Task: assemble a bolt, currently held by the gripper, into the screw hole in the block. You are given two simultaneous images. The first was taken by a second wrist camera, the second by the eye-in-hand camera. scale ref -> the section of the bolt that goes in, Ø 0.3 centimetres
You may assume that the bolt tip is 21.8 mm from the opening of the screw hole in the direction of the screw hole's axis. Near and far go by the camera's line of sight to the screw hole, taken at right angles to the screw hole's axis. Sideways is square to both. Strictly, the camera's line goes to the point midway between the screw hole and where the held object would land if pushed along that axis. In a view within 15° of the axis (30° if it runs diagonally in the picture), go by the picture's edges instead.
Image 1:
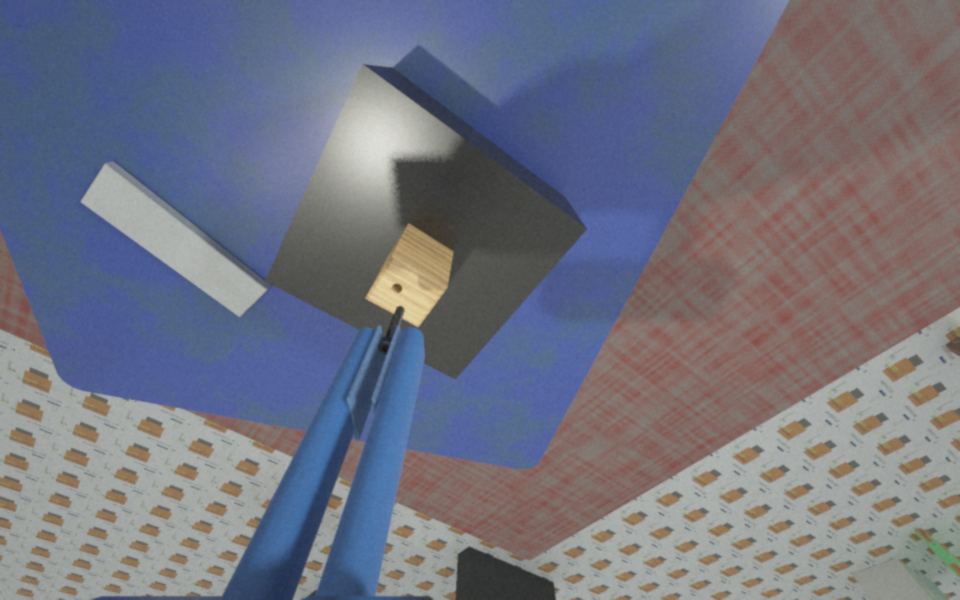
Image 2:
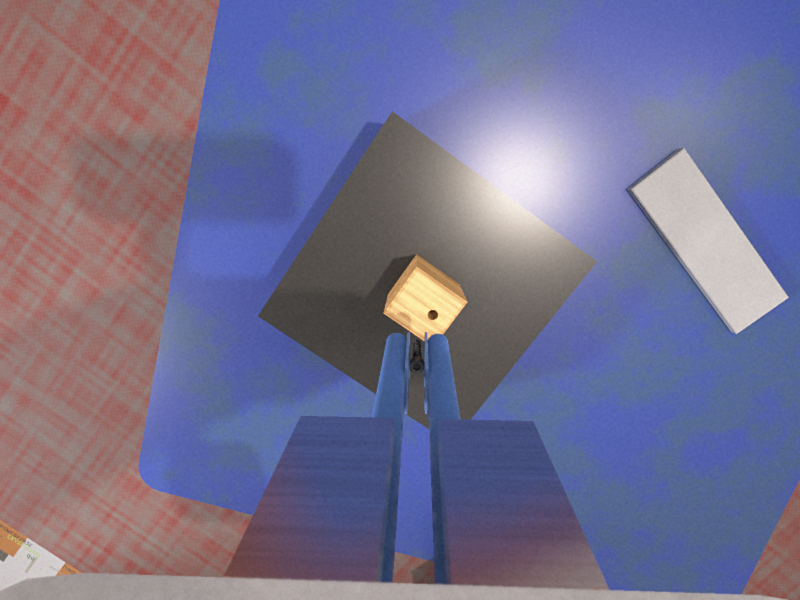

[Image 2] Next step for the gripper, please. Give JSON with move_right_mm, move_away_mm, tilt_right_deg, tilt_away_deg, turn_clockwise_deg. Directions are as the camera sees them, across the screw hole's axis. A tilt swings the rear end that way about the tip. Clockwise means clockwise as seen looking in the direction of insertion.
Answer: {"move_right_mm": 6.3, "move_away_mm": -3.9, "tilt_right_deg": 1, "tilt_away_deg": -1, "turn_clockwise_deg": 0}
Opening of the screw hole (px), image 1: [396, 288]
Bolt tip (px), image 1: [400, 309]
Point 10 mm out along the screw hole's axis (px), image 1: [391, 302]
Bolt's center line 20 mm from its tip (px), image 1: [387, 346]
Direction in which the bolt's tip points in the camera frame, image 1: [0.00, -0.48, 0.88]
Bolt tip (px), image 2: [417, 343]
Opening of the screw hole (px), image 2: [432, 315]
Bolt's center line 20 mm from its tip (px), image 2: [416, 365]
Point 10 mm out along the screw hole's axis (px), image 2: [433, 322]
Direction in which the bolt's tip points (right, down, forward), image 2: [0.04, -0.25, 0.97]
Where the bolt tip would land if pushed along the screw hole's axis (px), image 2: [416, 326]
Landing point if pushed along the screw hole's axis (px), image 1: [411, 278]
